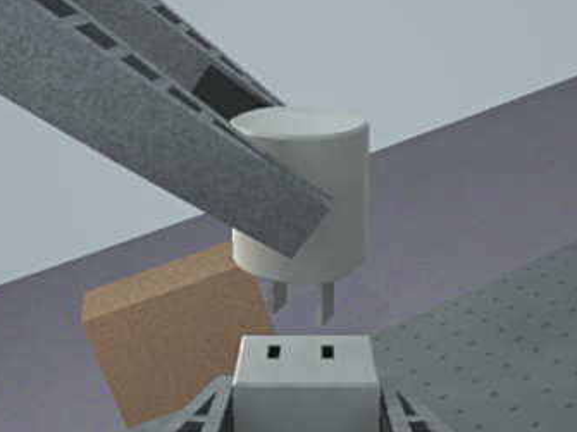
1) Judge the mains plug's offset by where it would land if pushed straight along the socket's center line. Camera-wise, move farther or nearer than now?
Nearer
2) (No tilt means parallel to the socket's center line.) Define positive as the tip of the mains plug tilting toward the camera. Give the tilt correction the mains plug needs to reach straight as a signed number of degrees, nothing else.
6
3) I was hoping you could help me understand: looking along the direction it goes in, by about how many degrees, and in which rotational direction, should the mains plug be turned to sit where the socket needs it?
28° counterclockwise
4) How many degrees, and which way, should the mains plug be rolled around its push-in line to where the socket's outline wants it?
28° counterclockwise.
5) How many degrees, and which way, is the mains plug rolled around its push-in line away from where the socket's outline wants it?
28° clockwise.
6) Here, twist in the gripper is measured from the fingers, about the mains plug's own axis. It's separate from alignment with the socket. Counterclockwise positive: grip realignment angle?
+21°
